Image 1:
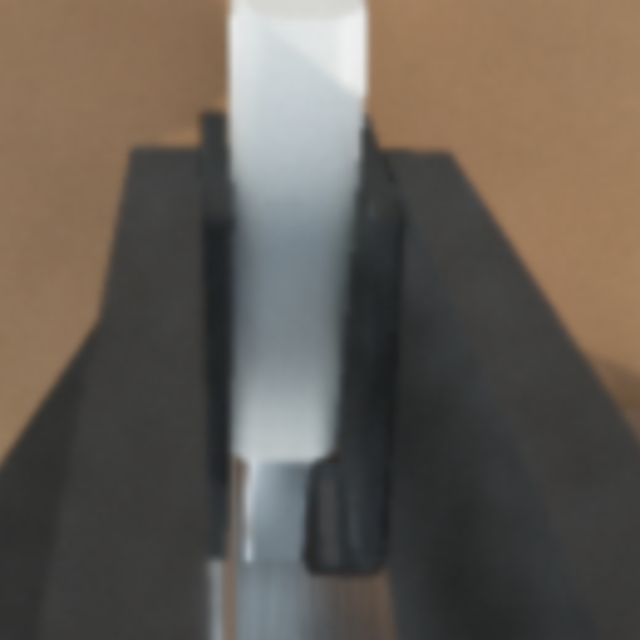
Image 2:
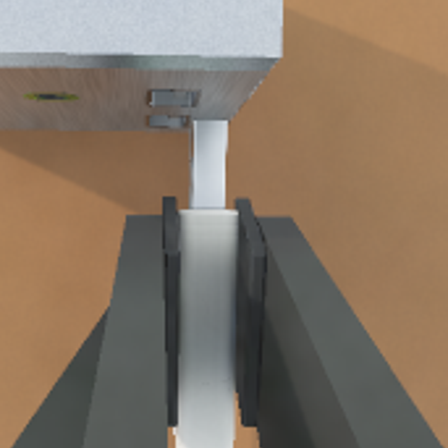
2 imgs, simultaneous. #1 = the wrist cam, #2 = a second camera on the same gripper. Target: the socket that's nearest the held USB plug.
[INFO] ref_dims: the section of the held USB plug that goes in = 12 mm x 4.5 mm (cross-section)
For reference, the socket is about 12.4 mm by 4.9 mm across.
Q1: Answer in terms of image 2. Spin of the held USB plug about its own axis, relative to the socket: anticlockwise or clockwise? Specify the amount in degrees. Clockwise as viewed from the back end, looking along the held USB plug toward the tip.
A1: 1 deg anticlockwise
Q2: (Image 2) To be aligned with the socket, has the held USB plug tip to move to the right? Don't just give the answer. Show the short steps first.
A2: Tip at (207, 123), socket at (167, 121)
Gap along the axis ≈ 0.2 mm
Pushed straight in, it lands at (207, 122)
Its miss has a component of 40.2 px to the right
Scale that way ≈ 7.21 px/mm
Offset = 40.2 / 7.21 = 5.6 mm
So: no
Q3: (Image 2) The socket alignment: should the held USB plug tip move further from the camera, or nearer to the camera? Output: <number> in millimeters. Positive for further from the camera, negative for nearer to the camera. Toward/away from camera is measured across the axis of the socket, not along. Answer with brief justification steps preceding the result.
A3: Image 2: tip at (207, 123), socket at (167, 121)
Image 1: tip at (271, 509), socket at (340, 515)
Let g be the gap along the axis, d the offset away from image 2's camera, and s the offset to the right in image 2
s ≈ 5.6 mm
In image 2 it looks 0.3 mm out along the axis: 0.99 g + 0.12 d = 0.3
In image 1 it looks -0.1 mm out along the axis: 0.71 g + 0.7 d - 0.11 s = -0.1
Solving: g = 0.2 mm, d = 0.5 mm
So: -0.5
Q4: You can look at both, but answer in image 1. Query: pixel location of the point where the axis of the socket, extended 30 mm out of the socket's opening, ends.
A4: (365, 212)
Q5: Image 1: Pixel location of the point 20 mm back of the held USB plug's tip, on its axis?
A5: (281, 315)
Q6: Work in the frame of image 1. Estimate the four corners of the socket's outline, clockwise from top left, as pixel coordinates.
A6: (307, 461), (366, 462), (375, 571), (312, 570)
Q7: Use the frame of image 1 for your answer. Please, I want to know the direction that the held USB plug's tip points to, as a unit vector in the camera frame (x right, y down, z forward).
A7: [-0.03, 0.75, 0.66]
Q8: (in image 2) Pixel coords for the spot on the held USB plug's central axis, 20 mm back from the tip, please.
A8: (205, 267)
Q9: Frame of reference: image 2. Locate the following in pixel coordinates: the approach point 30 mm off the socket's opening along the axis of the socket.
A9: (166, 336)
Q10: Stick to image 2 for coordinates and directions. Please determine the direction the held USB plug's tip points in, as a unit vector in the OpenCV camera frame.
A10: [0.01, -0.99, -0.13]
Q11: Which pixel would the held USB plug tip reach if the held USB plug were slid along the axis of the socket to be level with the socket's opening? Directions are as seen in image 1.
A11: (271, 511)
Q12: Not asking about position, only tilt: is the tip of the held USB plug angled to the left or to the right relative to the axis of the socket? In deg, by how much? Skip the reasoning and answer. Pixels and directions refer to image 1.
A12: 0 deg
